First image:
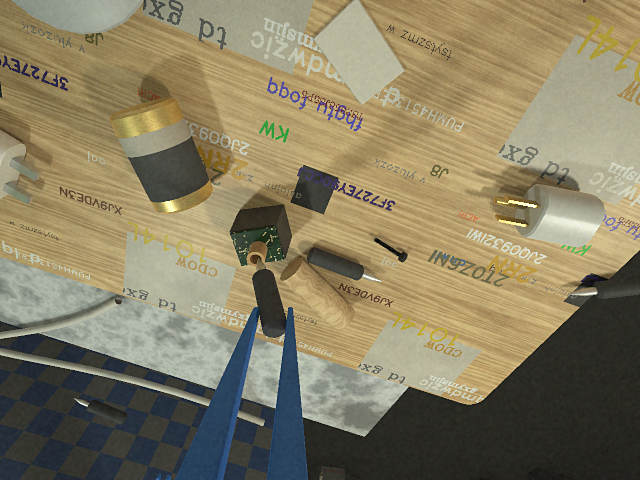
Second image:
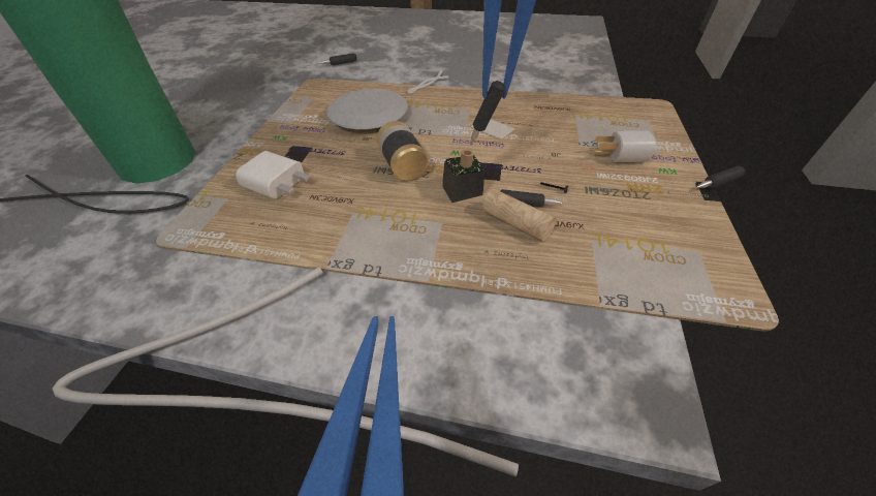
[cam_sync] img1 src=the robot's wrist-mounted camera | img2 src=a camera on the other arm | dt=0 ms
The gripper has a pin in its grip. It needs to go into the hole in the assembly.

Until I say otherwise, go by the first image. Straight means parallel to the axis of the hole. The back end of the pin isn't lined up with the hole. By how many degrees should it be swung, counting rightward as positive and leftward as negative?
-16°
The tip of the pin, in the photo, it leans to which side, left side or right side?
left
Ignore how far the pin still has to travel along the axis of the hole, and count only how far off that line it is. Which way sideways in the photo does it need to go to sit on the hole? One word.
left
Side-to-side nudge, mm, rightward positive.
-1.4 mm
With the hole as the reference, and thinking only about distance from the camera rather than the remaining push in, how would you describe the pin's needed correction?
Further from the camera
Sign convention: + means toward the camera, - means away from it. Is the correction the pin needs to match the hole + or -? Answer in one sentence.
The correction is -.
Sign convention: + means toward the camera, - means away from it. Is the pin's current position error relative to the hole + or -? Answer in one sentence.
The error is +.
